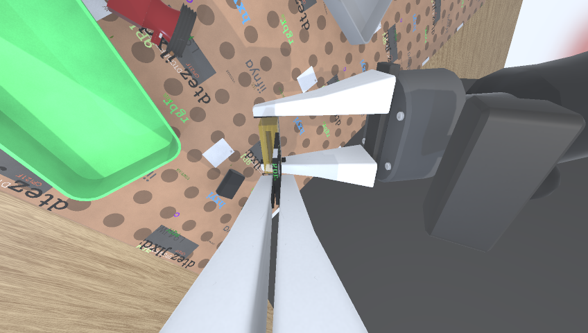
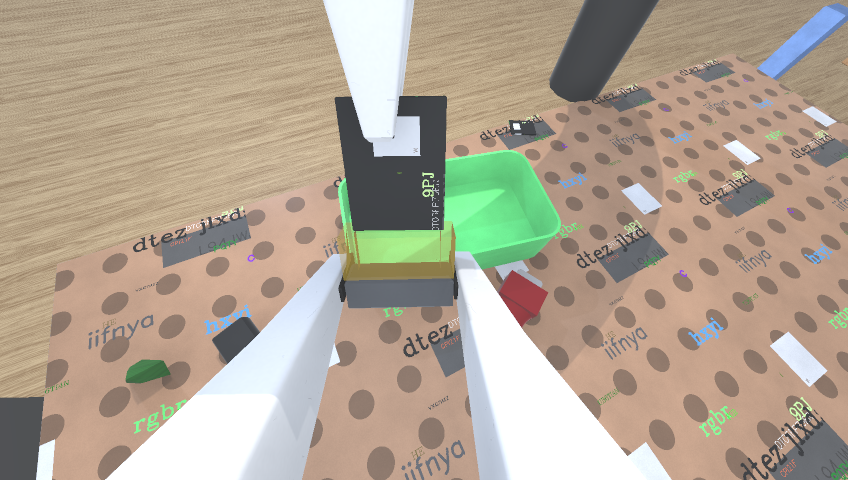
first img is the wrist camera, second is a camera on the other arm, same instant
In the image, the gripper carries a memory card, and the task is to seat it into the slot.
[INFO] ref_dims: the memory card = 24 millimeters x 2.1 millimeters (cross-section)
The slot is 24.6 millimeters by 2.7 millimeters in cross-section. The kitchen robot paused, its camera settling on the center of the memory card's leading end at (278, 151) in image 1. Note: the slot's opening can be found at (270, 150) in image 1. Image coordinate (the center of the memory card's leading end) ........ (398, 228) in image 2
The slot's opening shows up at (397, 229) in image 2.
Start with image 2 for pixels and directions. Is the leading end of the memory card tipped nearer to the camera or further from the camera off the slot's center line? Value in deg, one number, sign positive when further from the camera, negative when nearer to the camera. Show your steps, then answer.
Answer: Leading end at (398, 228)
20 mm back along its center line: (394, 152)
If it were straight, that would be at (394, 152)
The difference has a component of 0.0 px further from the camera
At about 0.89 px/mm, that's 0.0 / 0.89 = 0.0 mm
Its rear end leans asin(0.0 / 20) = 0° that way
Answer: 0
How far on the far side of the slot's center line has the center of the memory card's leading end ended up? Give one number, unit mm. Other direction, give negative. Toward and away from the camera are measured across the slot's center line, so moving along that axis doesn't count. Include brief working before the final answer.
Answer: Image 2: leading end at (398, 228), slot at (397, 229)
Image 1: leading end at (278, 151), slot at (270, 150)
Let g be the gap along the axis, d the offset away from image 2's camera, and s the offset to the right in image 2
s ≈ 0.3 mm
In image 2 it looks 0.1 mm out along the axis: 0.9 g + 0.44 d = 0.1
In image 1 it looks 4.7 mm across the axis (right is positive): -0.95 d - 0.3 s = 4.7
Solving: g = 2.6 mm, d = -5.0 mm
Answer: -5.0
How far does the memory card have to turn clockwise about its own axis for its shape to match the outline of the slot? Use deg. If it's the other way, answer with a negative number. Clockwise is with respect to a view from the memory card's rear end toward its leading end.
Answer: -1
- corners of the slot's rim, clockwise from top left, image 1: (265, 131), (270, 131), (274, 168), (270, 168)
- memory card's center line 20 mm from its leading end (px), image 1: (277, 170)
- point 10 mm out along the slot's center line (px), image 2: (395, 196)
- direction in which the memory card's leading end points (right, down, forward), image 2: [0.01, 0.89, 0.46]
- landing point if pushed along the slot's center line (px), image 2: (399, 237)
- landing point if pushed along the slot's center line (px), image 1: (278, 149)
